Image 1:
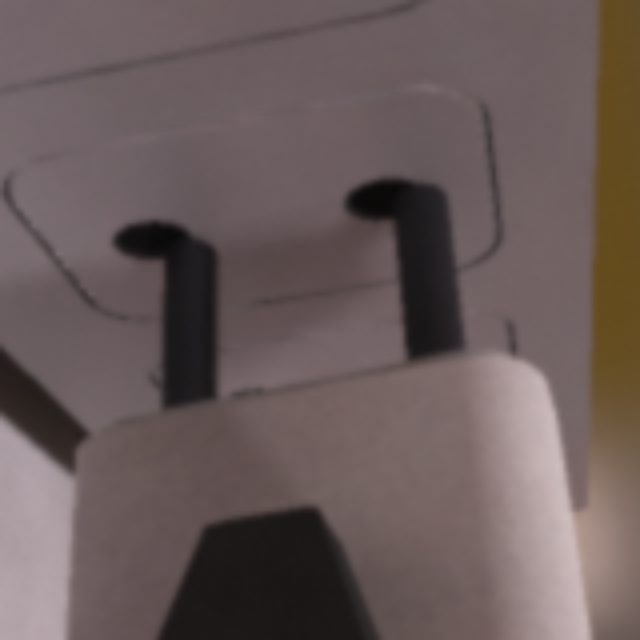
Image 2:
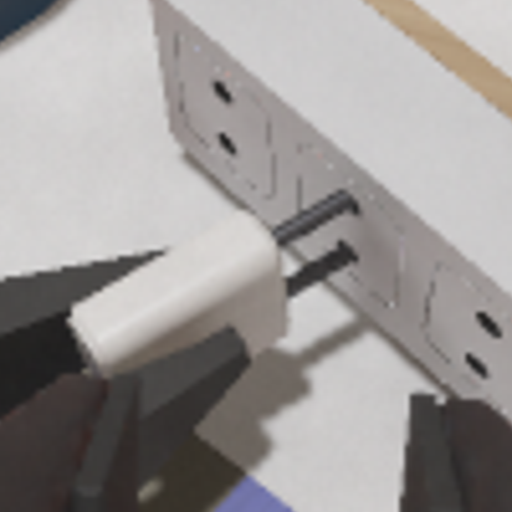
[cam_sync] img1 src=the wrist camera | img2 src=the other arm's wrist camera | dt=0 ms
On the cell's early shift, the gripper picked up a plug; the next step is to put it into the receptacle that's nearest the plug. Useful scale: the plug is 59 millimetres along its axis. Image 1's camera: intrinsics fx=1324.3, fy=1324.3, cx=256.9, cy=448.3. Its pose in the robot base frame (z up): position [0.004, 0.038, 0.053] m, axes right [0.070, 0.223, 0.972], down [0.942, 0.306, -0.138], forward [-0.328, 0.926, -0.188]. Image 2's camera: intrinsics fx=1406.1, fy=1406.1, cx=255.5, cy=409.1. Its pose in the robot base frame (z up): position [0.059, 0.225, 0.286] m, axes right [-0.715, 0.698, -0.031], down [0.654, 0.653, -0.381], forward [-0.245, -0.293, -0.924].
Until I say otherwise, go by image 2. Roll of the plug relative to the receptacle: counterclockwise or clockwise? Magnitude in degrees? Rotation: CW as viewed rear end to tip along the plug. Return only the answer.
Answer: Counterclockwise, 5°

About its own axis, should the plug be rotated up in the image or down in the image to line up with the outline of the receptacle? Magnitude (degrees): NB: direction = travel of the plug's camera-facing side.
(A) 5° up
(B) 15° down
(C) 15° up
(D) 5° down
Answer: D

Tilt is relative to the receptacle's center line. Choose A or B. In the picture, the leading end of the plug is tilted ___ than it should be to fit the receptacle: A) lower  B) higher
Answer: A

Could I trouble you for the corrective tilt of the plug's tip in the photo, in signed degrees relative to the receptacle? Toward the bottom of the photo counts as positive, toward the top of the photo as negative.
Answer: -10°

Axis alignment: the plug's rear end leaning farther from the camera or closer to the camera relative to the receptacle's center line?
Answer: Farther

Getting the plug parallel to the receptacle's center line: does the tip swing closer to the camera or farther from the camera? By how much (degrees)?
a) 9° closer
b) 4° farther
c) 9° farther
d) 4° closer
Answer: b

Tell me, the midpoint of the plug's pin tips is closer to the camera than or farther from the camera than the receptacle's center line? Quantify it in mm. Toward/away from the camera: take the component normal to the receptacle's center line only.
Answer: Closer, 3 mm
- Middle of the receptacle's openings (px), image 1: [266, 220]
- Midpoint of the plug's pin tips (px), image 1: [302, 224]
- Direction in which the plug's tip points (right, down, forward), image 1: [-0.02, -0.86, 0.50]
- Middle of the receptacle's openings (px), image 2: [348, 228]
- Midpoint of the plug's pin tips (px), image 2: [349, 225]
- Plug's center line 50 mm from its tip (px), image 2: [136, 351]
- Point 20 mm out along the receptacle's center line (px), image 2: [277, 290]
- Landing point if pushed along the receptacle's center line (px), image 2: [351, 223]
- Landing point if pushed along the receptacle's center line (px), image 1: [301, 218]
